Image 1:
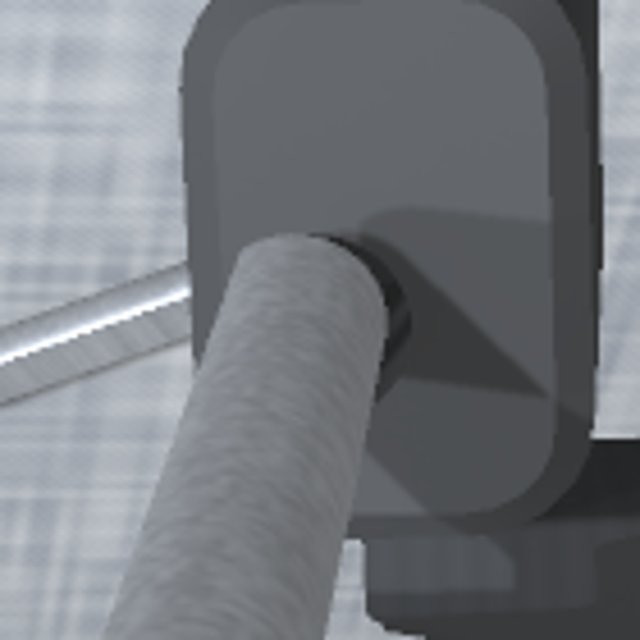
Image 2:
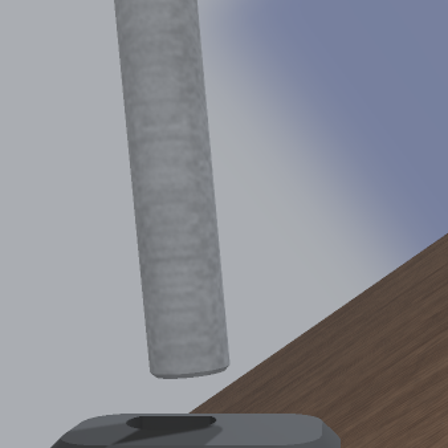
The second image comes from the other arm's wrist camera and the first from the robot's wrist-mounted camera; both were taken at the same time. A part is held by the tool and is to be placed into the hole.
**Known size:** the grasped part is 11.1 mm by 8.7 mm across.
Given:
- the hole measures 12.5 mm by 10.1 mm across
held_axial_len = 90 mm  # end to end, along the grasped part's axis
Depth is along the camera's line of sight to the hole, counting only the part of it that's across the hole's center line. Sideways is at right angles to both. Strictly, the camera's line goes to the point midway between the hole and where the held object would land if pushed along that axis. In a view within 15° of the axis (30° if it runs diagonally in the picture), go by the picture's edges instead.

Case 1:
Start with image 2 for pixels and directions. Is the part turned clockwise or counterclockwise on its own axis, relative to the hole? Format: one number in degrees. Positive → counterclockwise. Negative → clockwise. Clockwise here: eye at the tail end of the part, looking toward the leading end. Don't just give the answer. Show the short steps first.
Across its leading end, its midline runs from [156, 375] to [225, 370]
Matched to the hole, that would run from [156, 375] to [225, 370]
So it's rolled about 0°
Final answer: 0
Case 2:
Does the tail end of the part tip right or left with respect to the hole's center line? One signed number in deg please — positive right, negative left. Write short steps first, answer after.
Leading end at [190, 372]
30 mm back along its center line: [170, 156]
If it were straight, that would be at [188, 155]
The difference has a component of 18.0 px left
At about 7.39 px/mm, that's 18.0 / 7.39 = 2.4 mm
Its tail end leans asin(2.4 / 30) = 5° that way, so its leading end points right
Final answer: -5
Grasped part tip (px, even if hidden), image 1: [297, 316]
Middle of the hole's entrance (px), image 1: [314, 329]
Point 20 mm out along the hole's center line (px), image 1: [277, 423]
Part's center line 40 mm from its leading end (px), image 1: [216, 599]
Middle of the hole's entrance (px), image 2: [171, 421]
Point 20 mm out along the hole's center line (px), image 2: [169, 278]
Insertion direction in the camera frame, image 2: [0.00, 1.00, 0.06]
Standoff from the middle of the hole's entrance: 6.8 mm
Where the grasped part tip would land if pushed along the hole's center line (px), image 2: [191, 420]
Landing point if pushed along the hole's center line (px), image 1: [309, 288]
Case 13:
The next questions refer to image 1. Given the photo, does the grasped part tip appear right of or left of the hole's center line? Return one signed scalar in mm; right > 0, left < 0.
-1.3
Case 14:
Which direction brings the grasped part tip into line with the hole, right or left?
Right
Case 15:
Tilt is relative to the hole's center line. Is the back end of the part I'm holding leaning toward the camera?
No.
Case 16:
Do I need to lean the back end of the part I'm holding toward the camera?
Yes.
